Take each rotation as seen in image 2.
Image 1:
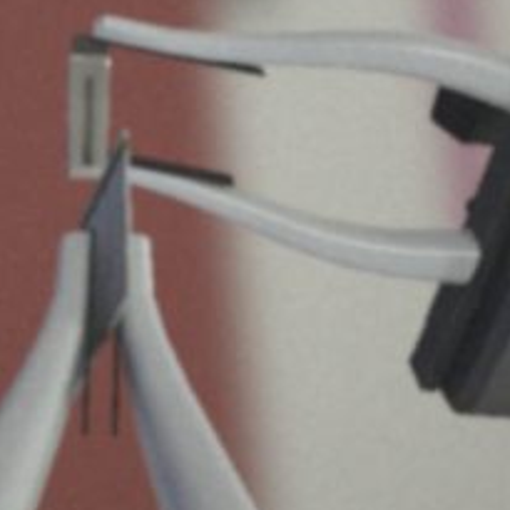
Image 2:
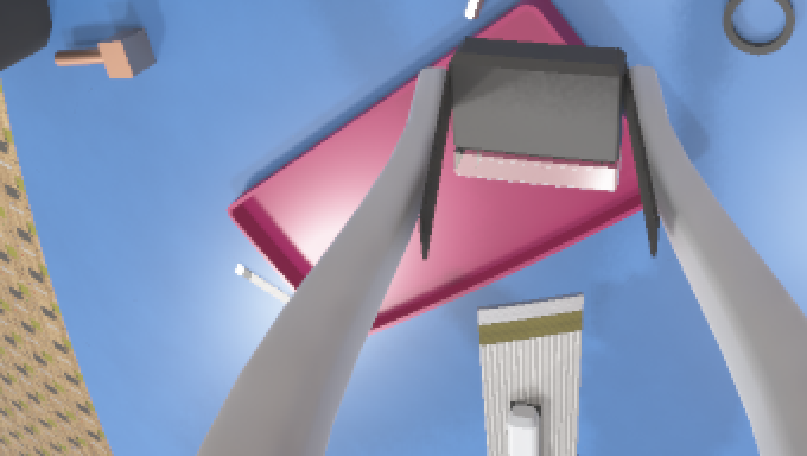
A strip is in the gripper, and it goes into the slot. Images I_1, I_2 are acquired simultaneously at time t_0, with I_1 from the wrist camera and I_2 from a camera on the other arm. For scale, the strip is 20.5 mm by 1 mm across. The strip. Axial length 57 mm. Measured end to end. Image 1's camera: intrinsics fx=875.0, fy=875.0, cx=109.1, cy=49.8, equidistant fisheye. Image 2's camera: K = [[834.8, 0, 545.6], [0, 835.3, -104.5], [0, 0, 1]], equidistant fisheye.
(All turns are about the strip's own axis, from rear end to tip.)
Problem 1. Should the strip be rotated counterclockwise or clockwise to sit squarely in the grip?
clockwise
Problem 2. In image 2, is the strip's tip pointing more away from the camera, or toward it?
toward
